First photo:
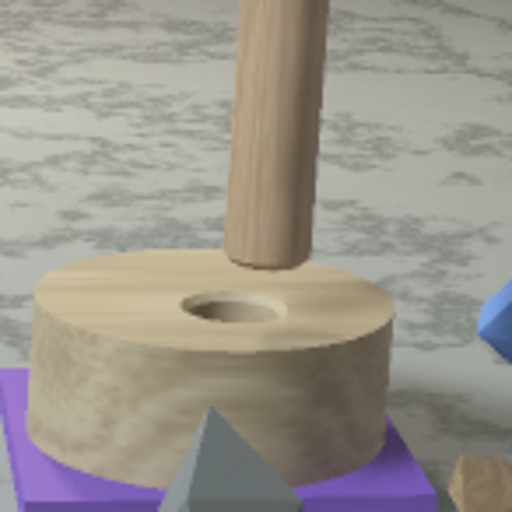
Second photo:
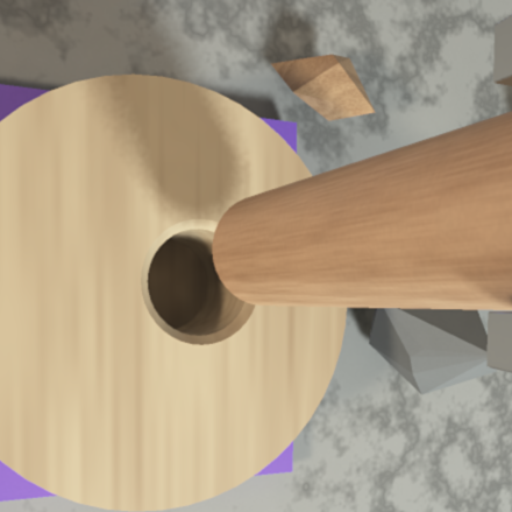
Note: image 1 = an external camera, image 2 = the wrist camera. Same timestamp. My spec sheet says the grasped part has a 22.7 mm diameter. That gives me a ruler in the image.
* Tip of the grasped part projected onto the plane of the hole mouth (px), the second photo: (233, 255)
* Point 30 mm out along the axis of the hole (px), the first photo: (242, 196)
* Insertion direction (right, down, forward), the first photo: [-0.09, 0.99, 0.15]
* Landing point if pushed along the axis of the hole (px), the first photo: (262, 315)
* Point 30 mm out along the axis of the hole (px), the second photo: (256, 278)
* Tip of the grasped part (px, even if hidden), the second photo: (259, 251)
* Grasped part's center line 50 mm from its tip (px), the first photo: (280, 72)

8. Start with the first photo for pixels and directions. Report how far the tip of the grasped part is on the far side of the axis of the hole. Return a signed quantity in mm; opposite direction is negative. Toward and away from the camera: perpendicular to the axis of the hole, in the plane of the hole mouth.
-6.3

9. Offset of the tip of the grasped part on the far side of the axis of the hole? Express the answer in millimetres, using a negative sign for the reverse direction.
-6.3
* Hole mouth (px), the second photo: (202, 282)
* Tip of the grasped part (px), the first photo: (266, 261)
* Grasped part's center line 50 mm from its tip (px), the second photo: (398, 230)
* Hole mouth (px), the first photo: (234, 307)
